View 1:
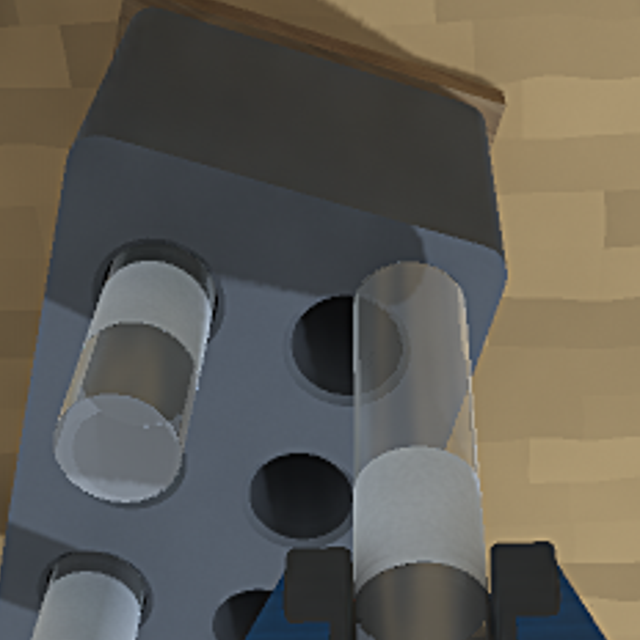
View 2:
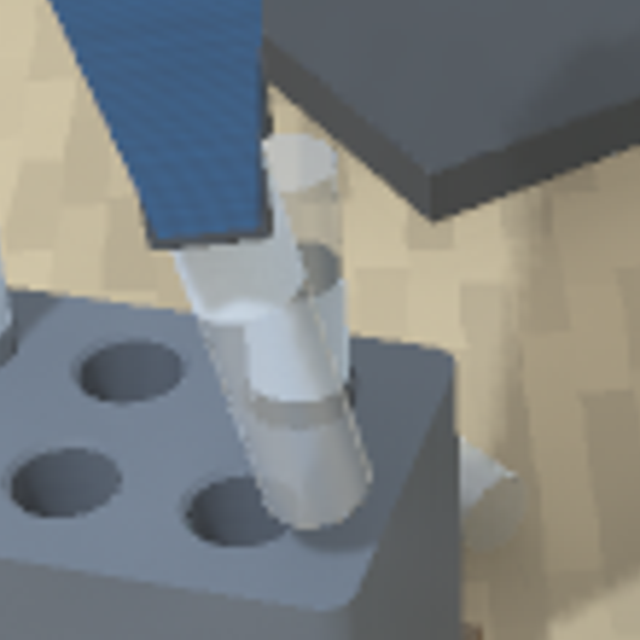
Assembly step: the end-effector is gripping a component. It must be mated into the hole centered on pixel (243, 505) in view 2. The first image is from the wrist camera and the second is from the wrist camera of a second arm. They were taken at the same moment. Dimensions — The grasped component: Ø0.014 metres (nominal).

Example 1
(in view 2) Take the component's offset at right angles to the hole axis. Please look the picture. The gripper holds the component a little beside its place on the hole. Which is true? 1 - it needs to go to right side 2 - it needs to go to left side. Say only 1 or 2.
2

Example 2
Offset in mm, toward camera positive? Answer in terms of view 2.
9.1 mm

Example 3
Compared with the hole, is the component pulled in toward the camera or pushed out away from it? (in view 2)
Pulled in

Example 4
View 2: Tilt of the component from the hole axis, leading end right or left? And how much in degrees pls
12 degrees right

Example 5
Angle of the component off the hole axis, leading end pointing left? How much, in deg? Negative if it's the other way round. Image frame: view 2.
-12
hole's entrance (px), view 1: (346, 350)
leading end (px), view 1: (409, 303)
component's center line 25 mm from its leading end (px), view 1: (414, 439)
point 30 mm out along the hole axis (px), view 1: (340, 470)
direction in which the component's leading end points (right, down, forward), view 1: [-0.05, -0.77, 0.64]
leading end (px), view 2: (320, 495)
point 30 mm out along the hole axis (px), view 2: (224, 319)
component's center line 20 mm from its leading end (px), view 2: (278, 374)
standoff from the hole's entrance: 8.1 mm
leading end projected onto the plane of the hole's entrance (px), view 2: (324, 543)
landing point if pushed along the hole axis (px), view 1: (408, 275)

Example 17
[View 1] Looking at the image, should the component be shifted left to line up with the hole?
Yes
